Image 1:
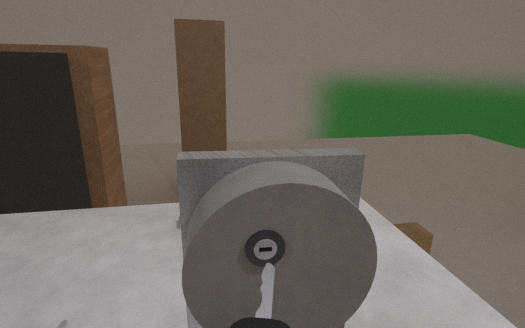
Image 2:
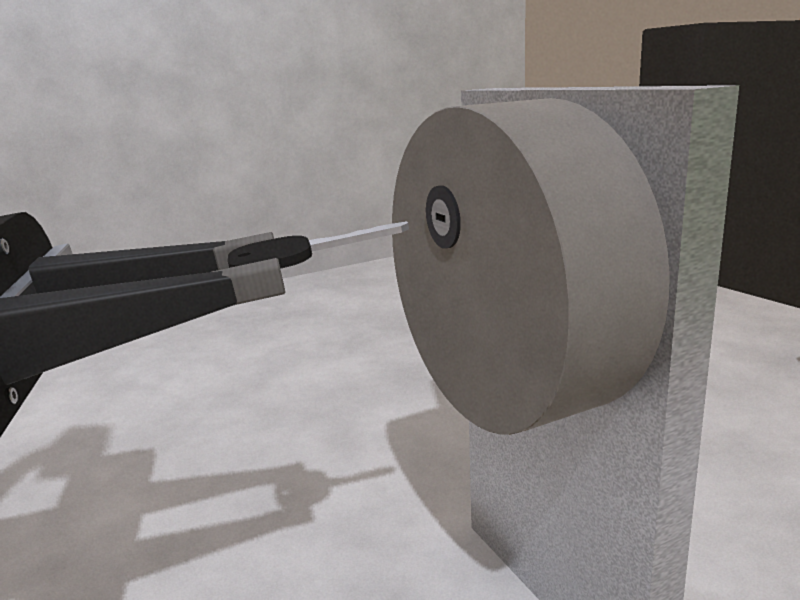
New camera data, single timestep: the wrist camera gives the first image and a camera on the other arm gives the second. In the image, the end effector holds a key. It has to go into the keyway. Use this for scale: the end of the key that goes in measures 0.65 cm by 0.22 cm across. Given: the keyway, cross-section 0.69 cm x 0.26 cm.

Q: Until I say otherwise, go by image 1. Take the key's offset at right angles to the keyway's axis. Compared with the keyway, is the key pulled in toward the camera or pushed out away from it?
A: Pushed out
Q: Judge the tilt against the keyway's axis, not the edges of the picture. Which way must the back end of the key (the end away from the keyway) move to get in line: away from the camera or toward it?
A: Toward it
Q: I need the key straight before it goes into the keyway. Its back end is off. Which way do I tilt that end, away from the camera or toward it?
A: Toward the camera.
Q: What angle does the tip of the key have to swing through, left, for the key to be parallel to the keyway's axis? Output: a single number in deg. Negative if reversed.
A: 14
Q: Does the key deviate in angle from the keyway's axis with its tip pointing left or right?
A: right
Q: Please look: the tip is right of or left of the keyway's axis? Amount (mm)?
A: left, 0.7 mm
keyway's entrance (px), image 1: [265, 249]
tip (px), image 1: [268, 264]
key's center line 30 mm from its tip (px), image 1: [263, 314]
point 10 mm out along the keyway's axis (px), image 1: [268, 260]
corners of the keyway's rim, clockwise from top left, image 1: [259, 247], [272, 246], [271, 251], [259, 252]
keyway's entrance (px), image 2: [440, 217]
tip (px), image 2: [407, 225]
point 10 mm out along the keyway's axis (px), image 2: [414, 221]
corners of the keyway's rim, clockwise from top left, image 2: [435, 212], [445, 215], [445, 223], [435, 219]
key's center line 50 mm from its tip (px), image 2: [259, 256]
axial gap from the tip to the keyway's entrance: 12.4 mm
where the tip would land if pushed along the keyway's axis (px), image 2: [440, 220]
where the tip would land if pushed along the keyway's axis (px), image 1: [264, 250]
